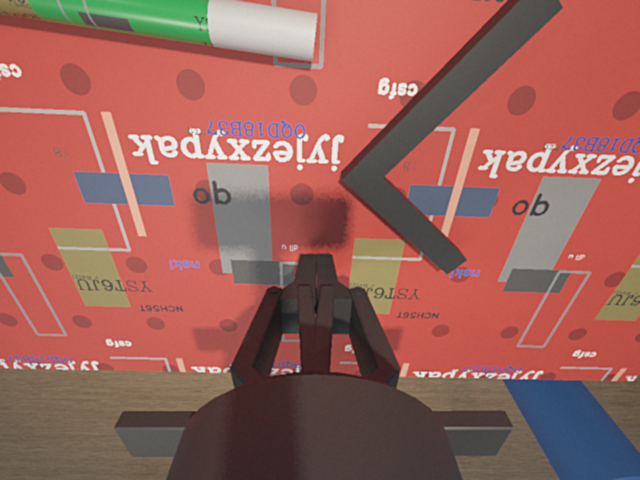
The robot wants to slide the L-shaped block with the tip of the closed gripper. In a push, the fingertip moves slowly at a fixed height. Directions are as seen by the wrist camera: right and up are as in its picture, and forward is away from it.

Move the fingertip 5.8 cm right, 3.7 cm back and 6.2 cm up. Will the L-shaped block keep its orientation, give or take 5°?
Yes
